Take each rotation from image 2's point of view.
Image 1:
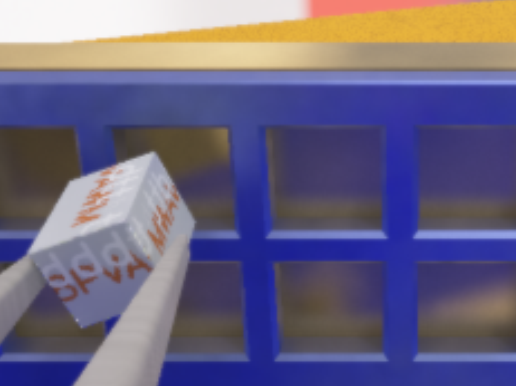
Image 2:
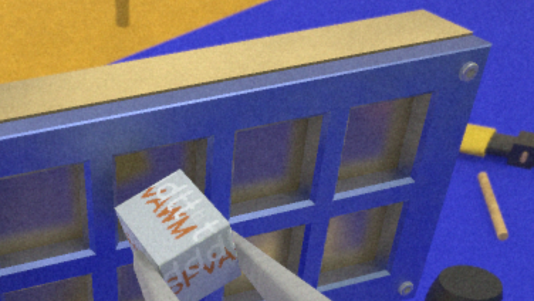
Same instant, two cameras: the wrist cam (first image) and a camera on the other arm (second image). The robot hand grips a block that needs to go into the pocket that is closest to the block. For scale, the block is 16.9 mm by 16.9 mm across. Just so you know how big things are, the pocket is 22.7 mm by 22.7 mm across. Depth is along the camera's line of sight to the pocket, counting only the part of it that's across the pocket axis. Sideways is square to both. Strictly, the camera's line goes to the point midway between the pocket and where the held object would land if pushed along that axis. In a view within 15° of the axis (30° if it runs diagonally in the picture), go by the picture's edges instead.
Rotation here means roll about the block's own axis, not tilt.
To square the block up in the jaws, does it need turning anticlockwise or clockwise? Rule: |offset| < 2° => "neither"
clockwise

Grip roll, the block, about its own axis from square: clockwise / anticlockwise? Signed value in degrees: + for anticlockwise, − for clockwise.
19
